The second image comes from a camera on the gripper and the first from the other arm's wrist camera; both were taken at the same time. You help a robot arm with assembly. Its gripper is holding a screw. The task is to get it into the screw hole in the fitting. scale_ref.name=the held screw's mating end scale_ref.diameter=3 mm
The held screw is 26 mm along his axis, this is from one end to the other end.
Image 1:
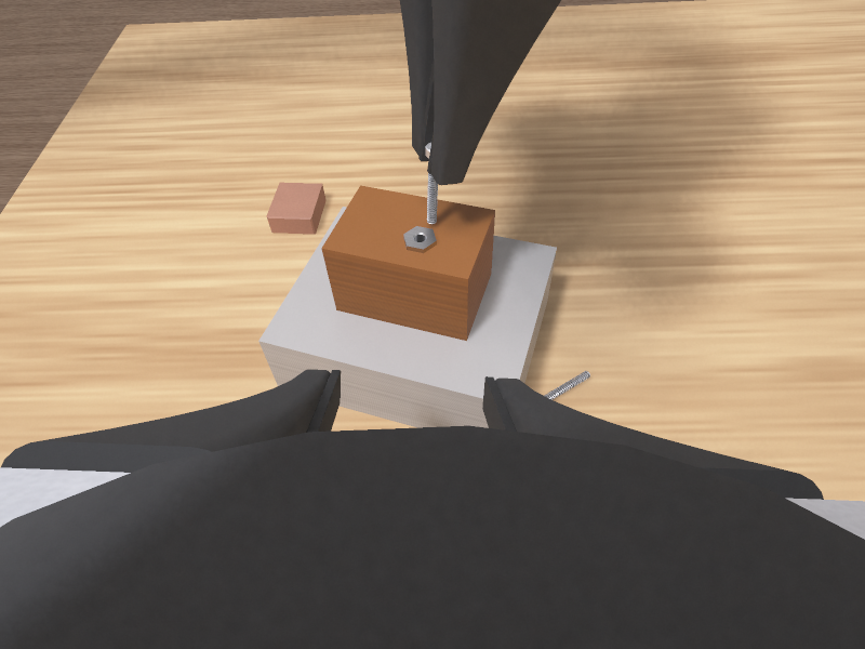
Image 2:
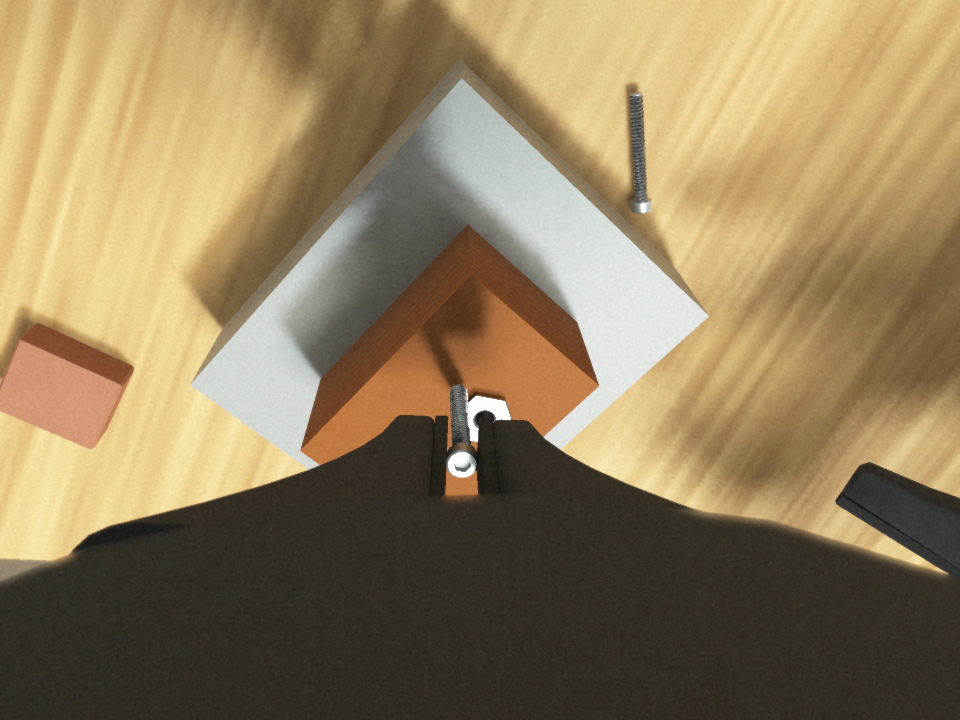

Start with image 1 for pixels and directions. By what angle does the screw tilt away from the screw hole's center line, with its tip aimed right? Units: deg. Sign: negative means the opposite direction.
-3.5
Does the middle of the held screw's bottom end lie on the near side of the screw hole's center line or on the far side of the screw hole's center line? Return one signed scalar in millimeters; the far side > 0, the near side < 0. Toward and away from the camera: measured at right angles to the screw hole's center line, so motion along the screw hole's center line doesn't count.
+6.5
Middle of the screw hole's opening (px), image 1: (419, 237)
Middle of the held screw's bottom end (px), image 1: (431, 221)
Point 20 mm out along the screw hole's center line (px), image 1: (416, 181)
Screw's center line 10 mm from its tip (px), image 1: (432, 194)
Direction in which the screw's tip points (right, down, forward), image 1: [-0.02, 0.63, 0.78]
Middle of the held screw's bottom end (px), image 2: (458, 391)
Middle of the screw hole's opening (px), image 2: (484, 420)
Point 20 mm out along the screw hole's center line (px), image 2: (490, 485)
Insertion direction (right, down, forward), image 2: [-0.04, -0.43, 0.90]
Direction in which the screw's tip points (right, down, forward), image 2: [-0.04, -0.38, 0.93]
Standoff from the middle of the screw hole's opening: 0.2 mm
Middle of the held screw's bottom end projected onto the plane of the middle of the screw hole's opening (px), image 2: (458, 390)
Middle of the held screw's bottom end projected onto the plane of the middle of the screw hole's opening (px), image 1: (431, 221)
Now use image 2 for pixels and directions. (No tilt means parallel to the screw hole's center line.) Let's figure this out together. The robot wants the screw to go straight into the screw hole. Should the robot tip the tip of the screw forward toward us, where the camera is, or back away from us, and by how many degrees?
Forward toward us, 3.6 degrees.
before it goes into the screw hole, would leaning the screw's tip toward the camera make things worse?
no
